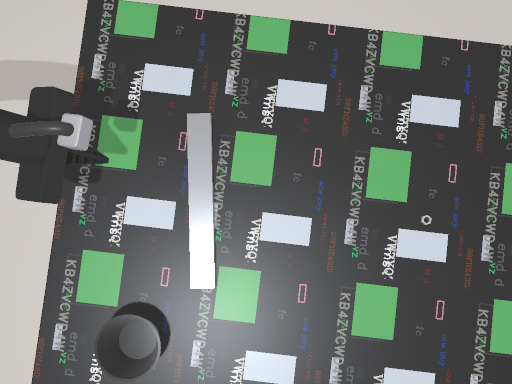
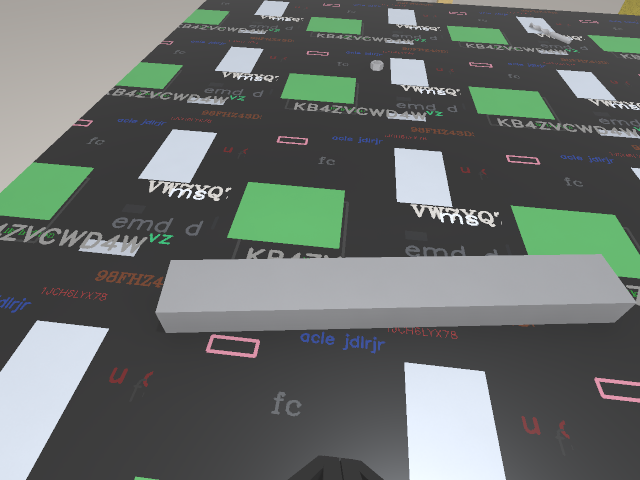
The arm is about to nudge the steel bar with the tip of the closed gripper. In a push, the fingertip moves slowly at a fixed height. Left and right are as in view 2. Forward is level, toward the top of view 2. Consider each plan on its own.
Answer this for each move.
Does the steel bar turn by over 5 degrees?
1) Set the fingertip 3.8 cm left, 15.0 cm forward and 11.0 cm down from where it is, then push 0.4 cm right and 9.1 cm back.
Yes.
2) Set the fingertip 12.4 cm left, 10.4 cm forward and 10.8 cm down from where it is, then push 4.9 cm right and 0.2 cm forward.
No.
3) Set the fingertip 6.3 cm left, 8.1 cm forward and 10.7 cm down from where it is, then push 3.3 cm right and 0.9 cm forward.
No.
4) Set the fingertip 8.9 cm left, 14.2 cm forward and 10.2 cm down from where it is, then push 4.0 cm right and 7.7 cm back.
Yes.
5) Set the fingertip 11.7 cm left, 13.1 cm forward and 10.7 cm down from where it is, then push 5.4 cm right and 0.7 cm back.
No.
